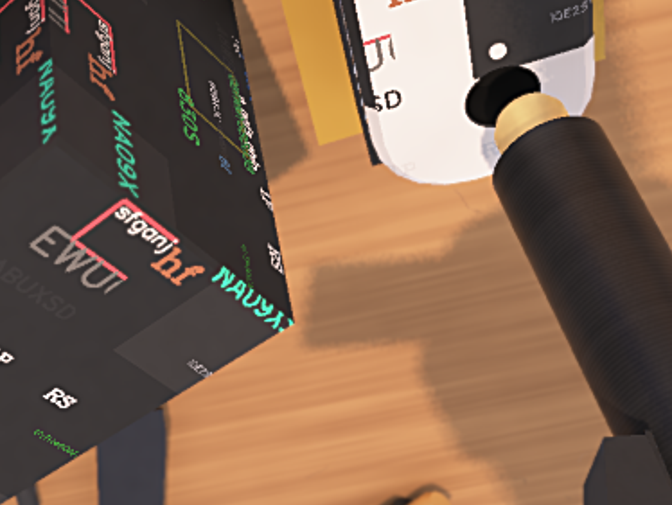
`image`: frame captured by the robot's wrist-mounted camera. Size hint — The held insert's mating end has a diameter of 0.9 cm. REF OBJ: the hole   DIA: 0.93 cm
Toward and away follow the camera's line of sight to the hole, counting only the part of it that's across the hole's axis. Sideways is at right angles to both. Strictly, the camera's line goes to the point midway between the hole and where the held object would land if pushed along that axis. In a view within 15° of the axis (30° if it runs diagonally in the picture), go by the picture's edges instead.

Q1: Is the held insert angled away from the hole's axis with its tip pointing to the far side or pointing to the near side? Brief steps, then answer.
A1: If it were straight, the held insert would be seen about 44° from end-on
It's seen about 49° from end-on
Its tail end leans 49 - 44 = 5° to the far side, so its tip points to the near side
Final answer: near side
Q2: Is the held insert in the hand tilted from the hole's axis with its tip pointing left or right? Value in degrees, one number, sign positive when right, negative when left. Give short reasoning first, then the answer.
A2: Tip at (525, 116)
30 mm back along its center line: (617, 294)
If it were straight, that would be at (589, 291)
The difference has a component of 25.9 px right
At about 9.61 px/mm, that's 25.9 / 9.61 = 2.7 mm
Its tail end leans asin(2.7 / 30) = 5° that way, so its tip points left
Final answer: -5
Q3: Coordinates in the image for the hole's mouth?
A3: (502, 97)
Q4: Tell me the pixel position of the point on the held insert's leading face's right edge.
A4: (553, 102)
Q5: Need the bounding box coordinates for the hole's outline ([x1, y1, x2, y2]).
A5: [466, 67, 539, 126]
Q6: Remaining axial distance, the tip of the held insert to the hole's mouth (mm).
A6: 6.8 mm
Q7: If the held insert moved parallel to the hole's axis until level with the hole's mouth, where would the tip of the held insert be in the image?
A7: (512, 81)
